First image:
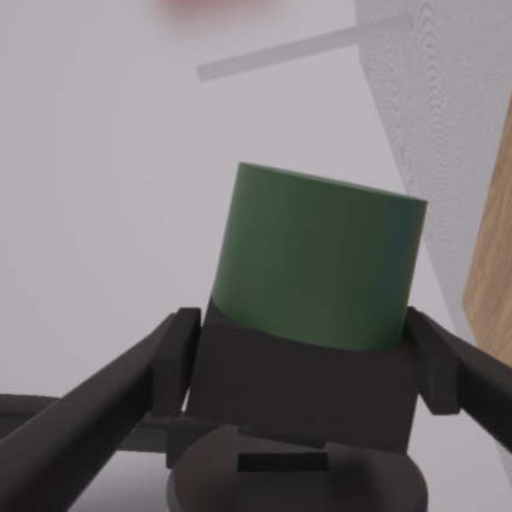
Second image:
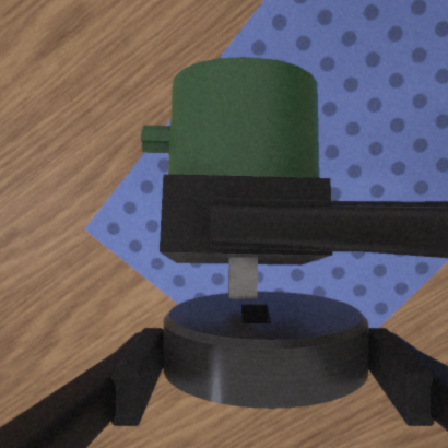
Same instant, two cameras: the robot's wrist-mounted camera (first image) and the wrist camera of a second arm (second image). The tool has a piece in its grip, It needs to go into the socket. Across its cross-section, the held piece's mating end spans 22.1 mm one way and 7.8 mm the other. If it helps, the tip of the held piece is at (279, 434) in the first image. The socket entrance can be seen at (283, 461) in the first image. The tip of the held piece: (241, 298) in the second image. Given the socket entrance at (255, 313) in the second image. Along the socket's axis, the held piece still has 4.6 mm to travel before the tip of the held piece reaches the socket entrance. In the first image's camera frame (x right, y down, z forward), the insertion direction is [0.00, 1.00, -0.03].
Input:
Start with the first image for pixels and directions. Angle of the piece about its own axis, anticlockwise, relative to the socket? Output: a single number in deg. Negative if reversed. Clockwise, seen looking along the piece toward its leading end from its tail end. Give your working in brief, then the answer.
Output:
Across its leading end, its midline runs from (239, 427) to (320, 441)
Matched to the socket, that would run from (239, 426) to (320, 442)
So it's rolled about 2° anticlockwise
Final answer: 2
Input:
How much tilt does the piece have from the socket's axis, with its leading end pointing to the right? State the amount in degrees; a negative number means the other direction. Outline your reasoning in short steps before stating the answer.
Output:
Leading end at (279, 434)
50 mm back along its center line: (318, 240)
If it were straight, that would be at (279, 236)
The difference has a component of 39.0 px to the right
At about 3.9 px/mm, that's 39.0 / 3.9 = 10.0 mm
Its tail end leans asin(10.0 / 50) = 12° that way, so its leading end points to the left
Final answer: -12
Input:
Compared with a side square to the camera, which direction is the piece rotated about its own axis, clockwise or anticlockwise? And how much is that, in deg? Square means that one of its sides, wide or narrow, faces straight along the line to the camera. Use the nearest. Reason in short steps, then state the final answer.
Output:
Across its leading end, its midline runs from (239, 427) to (320, 441)
Square to the camera, that would run from (239, 423) to (320, 444)
So it's rolled about 9° anticlockwise
Final answer: Anticlockwise, 9°
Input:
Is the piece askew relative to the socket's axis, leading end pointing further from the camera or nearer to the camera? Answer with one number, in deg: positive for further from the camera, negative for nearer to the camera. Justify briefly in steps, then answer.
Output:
If it were straight, the piece would be seen about 63° from end-on
It's seen about 63° from end-on
Its tail end leans 63 - 63 = 0°
Final answer: 0
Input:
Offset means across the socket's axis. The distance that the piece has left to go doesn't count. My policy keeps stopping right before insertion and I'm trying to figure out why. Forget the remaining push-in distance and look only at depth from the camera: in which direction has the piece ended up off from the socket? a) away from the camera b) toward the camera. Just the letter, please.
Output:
a
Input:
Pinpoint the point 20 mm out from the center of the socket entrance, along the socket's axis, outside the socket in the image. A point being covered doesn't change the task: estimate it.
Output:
(283, 379)
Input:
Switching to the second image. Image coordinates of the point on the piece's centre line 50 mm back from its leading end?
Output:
(243, 138)
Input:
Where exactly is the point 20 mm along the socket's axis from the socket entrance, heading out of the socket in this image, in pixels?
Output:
(255, 246)
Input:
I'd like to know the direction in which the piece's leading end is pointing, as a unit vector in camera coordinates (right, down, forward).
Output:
[-0.01, 0.98, -0.22]
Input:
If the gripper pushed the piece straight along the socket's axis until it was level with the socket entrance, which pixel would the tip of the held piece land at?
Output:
(241, 313)
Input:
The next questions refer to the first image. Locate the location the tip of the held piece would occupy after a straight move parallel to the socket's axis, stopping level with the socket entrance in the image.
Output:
(279, 452)
